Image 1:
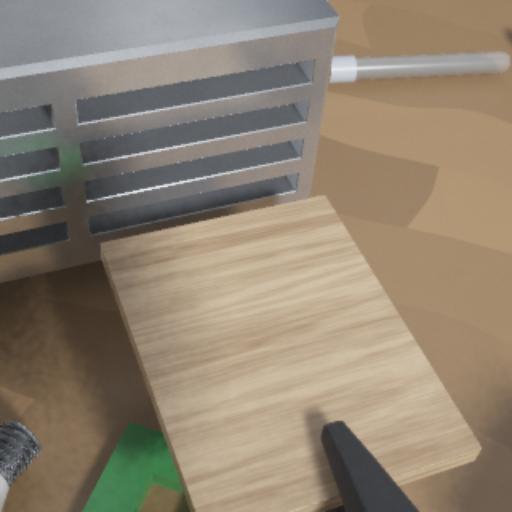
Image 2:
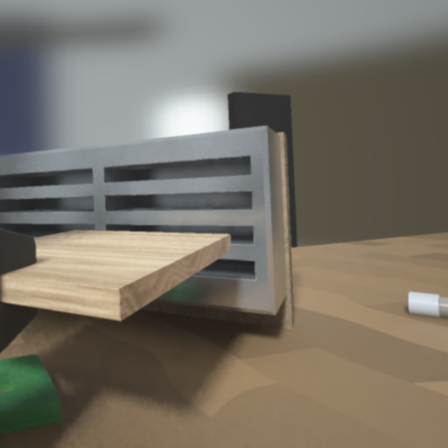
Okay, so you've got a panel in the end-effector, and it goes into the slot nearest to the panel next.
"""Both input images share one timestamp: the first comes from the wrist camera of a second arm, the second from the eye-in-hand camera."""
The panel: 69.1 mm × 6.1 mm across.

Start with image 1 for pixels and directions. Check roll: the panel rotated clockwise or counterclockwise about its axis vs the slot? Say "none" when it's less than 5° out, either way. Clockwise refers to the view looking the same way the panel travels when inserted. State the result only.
none
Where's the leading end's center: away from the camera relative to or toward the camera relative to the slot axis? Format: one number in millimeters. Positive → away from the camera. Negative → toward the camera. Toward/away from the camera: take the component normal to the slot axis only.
-1
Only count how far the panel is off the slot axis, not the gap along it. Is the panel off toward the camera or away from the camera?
toward the camera
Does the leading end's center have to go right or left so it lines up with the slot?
Right
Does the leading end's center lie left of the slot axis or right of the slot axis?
Left
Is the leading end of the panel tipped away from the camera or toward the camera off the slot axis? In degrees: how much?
Toward, 1°
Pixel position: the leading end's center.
(216, 224)
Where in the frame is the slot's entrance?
(198, 169)
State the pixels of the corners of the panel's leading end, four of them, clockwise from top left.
(99, 242), (324, 194), (321, 208), (100, 257)
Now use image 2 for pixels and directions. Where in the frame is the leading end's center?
(145, 239)
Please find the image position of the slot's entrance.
(172, 233)
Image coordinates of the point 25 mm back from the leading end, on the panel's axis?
(117, 247)
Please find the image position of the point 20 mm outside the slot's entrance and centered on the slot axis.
(155, 238)
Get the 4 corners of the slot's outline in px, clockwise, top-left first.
(105, 224), (253, 225), (253, 244), (106, 240)
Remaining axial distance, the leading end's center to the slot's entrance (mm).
25 mm
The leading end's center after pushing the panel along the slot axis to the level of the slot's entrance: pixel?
(166, 233)
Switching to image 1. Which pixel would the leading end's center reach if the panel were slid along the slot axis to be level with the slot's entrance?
(189, 171)
